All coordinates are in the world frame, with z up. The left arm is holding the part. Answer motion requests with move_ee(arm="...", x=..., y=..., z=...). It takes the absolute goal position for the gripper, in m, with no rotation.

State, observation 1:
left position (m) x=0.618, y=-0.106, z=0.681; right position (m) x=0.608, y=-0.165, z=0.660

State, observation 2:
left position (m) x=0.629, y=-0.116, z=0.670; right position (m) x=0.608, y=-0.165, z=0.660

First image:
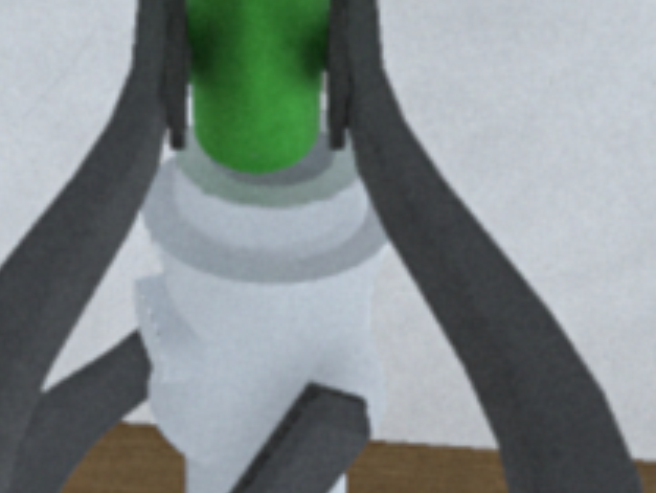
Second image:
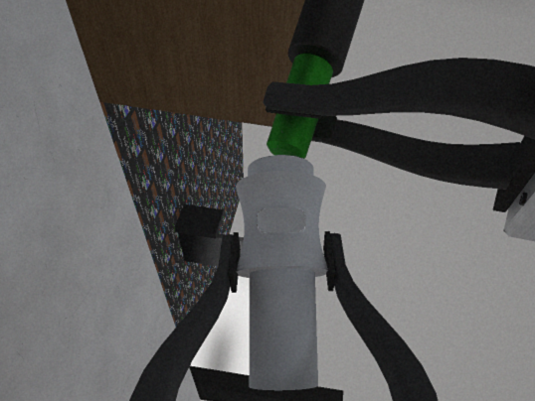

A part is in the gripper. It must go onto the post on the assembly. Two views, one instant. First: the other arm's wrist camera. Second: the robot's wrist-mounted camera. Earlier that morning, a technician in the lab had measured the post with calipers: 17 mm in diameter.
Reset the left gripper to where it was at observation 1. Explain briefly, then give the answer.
Now at x=0.629, y=-0.116, z=0.670
Move by x=-0.011, y=0.010, z=0.011
x: 0.629 - 0.011 = 0.618
y: -0.116 + 0.010 = -0.106
z: 0.670 + 0.011 = 0.681
So: move_ee(arm="left", x=0.618, y=-0.106, z=0.681)
